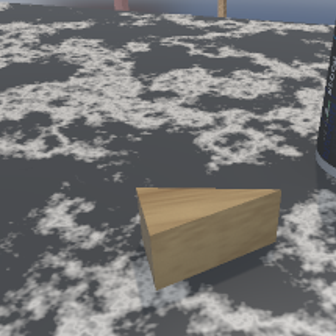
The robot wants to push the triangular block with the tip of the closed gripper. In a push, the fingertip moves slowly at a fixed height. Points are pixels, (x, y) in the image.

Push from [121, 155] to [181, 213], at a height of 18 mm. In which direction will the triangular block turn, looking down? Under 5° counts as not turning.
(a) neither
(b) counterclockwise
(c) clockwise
b
